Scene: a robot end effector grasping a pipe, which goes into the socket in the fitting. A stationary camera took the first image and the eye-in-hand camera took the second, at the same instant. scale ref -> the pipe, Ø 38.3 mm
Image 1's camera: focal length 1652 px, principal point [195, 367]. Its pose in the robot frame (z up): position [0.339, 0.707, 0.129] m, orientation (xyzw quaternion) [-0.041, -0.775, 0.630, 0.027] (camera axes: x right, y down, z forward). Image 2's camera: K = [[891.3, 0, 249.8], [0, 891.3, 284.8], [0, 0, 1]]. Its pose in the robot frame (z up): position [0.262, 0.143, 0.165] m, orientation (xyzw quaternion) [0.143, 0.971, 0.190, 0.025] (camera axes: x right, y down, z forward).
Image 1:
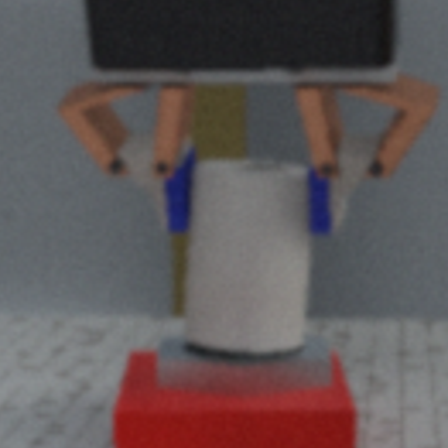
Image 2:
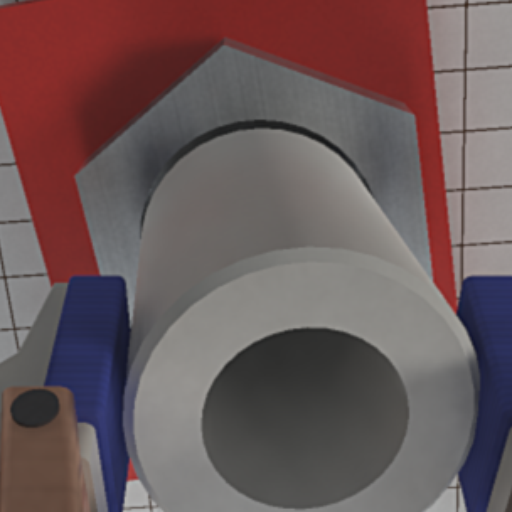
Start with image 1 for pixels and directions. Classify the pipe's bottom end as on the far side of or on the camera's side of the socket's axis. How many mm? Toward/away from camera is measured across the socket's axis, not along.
0 mm
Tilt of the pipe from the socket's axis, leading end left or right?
left
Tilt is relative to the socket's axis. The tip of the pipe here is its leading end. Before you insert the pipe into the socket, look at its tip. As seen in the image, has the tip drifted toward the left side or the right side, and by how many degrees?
The left side, 4 degrees
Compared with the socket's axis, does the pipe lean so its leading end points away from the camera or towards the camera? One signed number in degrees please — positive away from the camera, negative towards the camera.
1
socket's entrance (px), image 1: [243, 346]
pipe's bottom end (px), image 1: [243, 338]
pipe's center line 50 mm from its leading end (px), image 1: [253, 183]
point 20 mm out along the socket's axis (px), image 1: [243, 285]
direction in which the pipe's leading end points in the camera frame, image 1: [-0.06, 0.97, 0.22]
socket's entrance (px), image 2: [259, 238]
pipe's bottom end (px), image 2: [260, 245]
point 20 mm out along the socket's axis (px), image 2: [262, 284]
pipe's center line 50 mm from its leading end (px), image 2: [299, 399]
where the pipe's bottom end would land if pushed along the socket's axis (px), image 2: [259, 240]
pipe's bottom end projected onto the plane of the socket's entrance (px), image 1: [243, 347]
